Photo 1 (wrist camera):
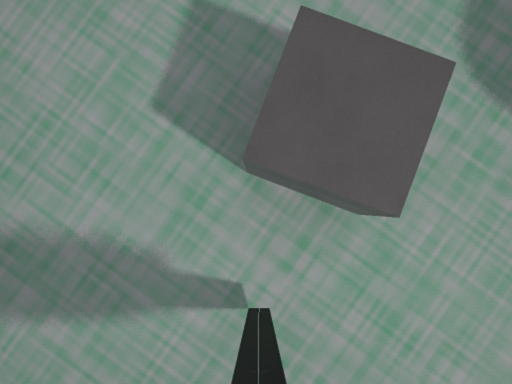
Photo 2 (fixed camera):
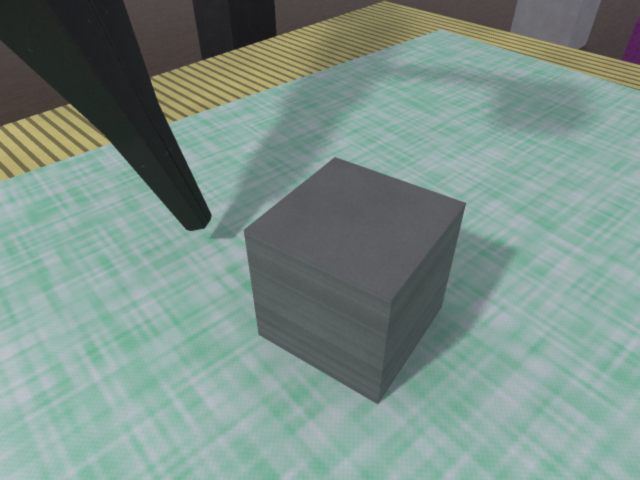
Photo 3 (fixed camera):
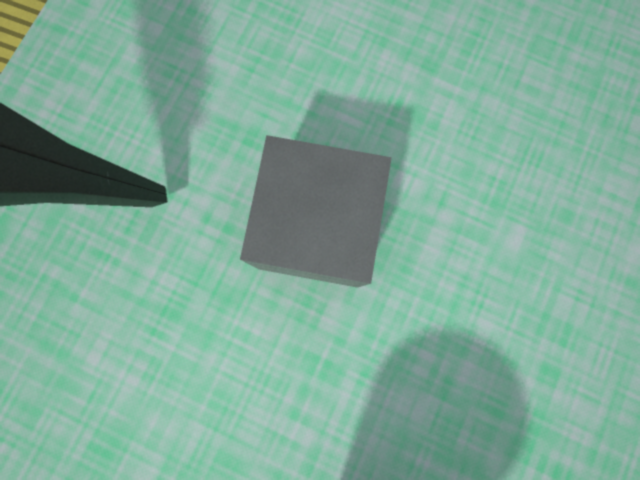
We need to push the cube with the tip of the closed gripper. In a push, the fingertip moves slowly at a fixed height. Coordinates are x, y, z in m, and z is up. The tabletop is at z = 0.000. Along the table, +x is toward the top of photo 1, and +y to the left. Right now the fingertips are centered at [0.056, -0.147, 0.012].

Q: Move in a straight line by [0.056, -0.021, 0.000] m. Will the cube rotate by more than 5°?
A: No
